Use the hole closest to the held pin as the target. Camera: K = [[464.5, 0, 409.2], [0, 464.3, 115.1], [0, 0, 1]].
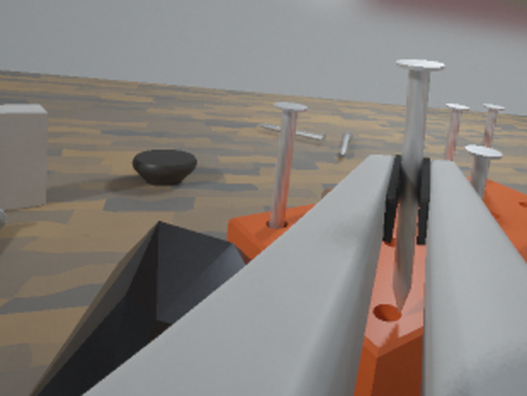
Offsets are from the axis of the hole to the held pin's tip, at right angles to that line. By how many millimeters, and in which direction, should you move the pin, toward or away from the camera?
1.7 mm away from the camera
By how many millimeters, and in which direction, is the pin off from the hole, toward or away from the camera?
1.7 mm toward the camera
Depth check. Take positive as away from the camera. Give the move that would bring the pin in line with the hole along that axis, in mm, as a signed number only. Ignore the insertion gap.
+1.7
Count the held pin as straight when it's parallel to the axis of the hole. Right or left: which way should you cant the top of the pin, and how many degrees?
Right, 5 degrees
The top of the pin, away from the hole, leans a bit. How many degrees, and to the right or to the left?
5° to the left
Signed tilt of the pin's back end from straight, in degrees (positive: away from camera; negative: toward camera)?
-4°
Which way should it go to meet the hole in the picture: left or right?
Left
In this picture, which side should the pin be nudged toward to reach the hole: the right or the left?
It should be nudged toward the left.
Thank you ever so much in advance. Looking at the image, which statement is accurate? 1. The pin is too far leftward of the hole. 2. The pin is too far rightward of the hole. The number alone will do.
2
